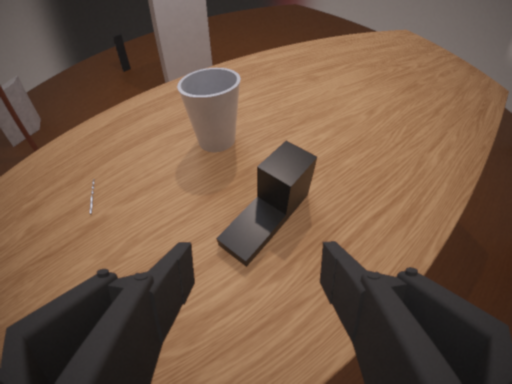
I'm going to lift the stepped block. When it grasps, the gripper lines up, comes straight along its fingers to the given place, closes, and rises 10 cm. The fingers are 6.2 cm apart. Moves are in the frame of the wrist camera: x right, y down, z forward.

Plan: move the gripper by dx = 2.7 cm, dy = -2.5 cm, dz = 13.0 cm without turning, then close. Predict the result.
It slips out as the fingers close.
